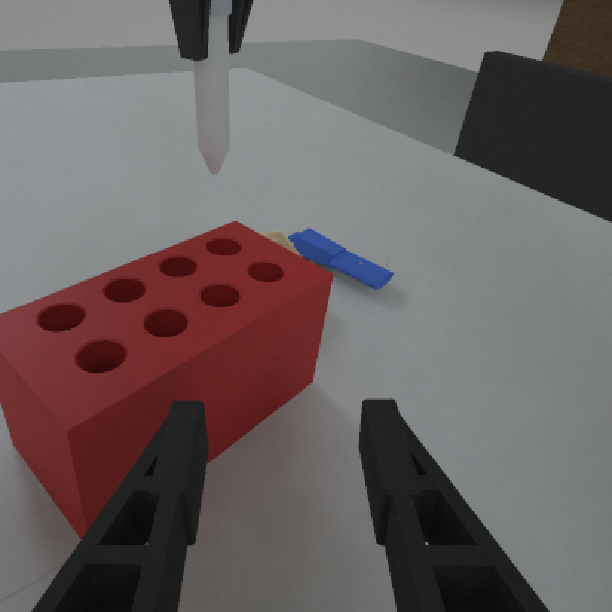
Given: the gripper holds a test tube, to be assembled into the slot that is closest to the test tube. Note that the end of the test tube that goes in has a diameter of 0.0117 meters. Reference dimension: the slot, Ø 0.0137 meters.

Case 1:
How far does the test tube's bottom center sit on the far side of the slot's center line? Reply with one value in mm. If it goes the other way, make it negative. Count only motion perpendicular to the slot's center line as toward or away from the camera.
3

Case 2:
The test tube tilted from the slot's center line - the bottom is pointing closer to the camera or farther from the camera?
farther

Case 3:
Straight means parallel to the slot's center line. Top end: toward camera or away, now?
toward

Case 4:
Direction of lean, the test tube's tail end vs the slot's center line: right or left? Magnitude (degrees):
left, 3°

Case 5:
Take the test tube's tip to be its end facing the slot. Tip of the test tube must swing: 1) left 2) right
1

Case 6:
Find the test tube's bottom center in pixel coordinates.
[214, 173]

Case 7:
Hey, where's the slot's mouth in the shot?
[224, 245]

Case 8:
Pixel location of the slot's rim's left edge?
[207, 245]

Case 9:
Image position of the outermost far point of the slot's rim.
[224, 237]

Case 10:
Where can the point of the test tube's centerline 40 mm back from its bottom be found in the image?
[210, 60]

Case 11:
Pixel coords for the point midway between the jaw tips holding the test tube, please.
[211, 55]

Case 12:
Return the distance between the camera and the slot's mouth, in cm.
20.3 cm

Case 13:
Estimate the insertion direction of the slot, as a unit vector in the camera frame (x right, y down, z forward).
[-0.08, 0.83, 0.55]

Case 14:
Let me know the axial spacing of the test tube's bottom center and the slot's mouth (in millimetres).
30 mm

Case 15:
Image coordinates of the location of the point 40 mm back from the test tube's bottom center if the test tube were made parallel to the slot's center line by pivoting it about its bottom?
[218, 58]

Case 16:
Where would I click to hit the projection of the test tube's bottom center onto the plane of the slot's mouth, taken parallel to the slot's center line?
[212, 242]

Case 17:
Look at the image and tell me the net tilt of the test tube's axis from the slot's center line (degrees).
5°
